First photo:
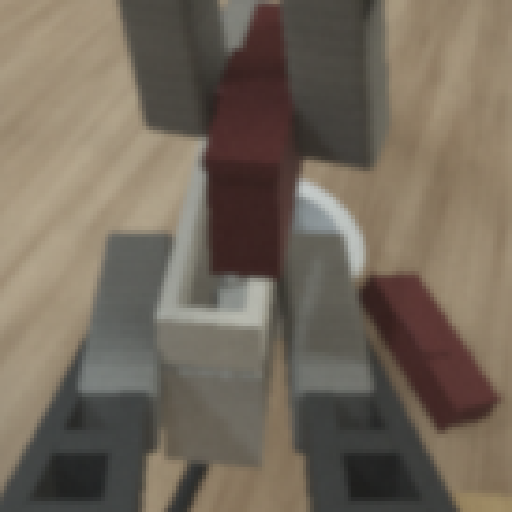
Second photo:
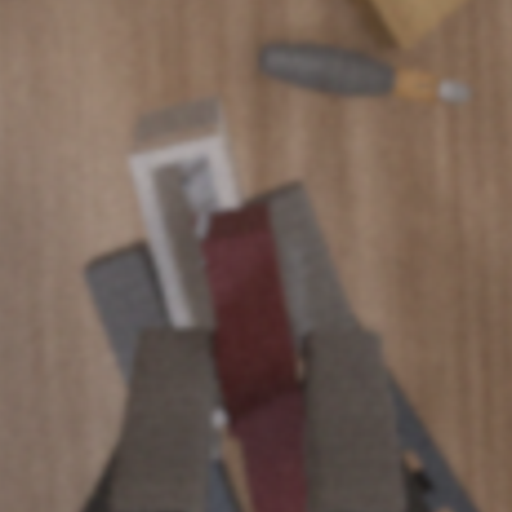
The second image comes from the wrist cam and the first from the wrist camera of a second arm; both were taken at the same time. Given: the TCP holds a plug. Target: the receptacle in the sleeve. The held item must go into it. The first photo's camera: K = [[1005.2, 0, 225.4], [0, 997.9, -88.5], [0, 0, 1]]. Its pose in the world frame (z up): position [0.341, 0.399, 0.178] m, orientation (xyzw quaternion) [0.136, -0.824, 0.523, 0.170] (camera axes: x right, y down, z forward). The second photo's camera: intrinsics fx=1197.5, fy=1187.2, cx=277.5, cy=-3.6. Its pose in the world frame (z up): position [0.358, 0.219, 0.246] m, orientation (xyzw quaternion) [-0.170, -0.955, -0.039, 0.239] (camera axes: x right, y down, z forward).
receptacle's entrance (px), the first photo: [229, 205]
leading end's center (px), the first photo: [268, 181]
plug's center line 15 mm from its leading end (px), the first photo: [267, 85]
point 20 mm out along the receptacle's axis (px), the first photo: [226, 91]
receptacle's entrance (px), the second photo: [209, 285]
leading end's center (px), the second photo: [263, 338]
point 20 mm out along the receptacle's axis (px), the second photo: [209, 344]
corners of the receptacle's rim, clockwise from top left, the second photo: [147, 168], [207, 153], [270, 399], [212, 413]
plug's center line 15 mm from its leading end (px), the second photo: [264, 382]
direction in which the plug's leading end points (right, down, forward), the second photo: [-0.02, -0.09, 1.00]
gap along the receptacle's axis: 9.7 mm
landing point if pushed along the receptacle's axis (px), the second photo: [260, 310]
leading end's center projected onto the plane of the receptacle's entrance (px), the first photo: [269, 236]

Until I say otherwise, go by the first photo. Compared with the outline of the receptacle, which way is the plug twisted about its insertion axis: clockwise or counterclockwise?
It's twisted clockwise.

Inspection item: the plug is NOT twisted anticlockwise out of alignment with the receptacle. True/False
True

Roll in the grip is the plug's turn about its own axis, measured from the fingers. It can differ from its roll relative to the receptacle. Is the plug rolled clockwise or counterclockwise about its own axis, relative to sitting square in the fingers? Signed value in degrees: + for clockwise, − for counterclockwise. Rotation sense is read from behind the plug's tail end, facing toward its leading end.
-11

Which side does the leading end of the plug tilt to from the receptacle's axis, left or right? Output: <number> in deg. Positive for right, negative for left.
+1

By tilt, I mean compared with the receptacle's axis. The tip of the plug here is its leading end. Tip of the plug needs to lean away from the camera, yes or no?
Yes

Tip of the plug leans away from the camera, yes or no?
No

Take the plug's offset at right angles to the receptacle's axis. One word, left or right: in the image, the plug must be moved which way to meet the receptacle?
left

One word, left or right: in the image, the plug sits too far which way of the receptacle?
right

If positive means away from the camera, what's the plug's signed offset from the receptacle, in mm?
-6.4 mm

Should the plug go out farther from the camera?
Yes

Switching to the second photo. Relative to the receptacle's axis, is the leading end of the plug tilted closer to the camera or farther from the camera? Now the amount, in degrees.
farther, 3°

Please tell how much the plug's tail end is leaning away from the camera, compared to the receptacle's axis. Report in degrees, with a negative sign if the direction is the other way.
-3
